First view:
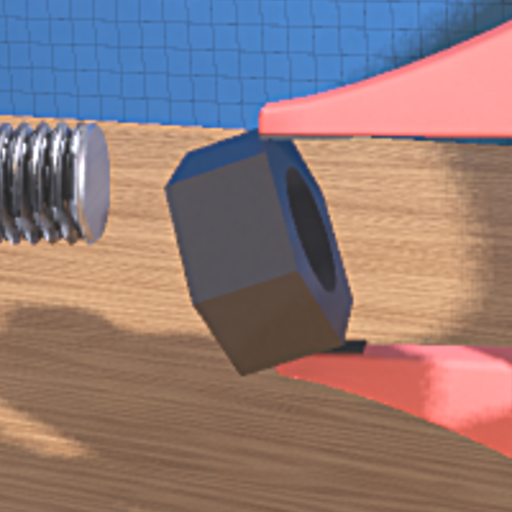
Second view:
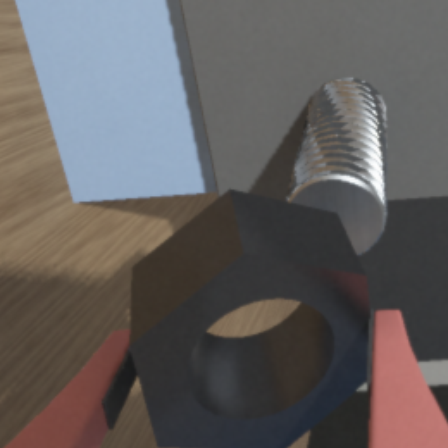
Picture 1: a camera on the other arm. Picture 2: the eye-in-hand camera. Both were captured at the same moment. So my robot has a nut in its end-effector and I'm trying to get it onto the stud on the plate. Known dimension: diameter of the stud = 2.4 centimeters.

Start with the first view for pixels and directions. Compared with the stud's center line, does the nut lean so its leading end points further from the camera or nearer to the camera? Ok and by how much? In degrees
Further, 6°
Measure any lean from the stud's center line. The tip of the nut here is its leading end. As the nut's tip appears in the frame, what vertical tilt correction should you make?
Tip tilted up
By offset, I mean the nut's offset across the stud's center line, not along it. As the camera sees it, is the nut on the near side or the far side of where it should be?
the far side
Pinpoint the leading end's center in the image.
(211, 261)
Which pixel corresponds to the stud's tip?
(97, 182)
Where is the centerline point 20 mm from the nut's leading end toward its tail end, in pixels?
(309, 229)
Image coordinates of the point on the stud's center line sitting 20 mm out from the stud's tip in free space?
(199, 181)
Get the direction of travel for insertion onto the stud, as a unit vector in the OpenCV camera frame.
[-0.98, 0.04, 0.20]
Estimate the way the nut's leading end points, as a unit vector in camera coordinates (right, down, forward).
[-0.91, 0.35, 0.24]
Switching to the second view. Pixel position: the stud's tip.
(334, 220)
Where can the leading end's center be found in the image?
(247, 284)
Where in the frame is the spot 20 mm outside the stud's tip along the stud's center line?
(327, 280)
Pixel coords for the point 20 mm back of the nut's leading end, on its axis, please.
(263, 359)
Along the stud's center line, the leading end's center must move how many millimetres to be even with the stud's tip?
21.6 mm
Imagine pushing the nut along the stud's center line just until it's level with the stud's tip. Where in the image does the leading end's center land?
(266, 218)
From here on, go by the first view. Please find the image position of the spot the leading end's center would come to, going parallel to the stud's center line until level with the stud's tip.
(101, 262)
